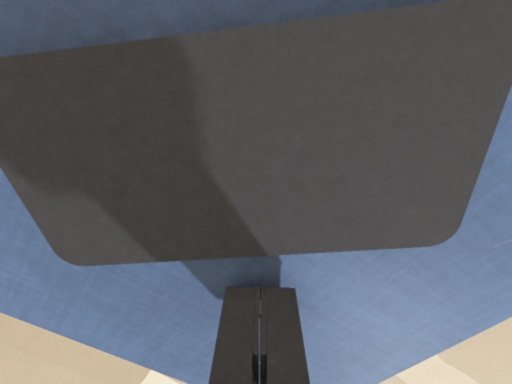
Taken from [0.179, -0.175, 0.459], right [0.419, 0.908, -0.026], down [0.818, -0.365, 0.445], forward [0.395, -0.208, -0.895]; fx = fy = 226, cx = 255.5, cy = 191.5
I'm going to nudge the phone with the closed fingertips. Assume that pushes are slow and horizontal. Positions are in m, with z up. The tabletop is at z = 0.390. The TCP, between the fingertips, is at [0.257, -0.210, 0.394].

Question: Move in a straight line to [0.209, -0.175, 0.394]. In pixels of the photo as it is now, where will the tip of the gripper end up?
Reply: [300, 178]

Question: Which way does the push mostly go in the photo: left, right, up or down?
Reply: up

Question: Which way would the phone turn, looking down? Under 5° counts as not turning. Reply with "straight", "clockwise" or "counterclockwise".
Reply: counterclockwise

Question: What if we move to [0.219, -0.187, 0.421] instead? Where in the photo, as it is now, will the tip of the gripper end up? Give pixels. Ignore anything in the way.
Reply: [281, 279]
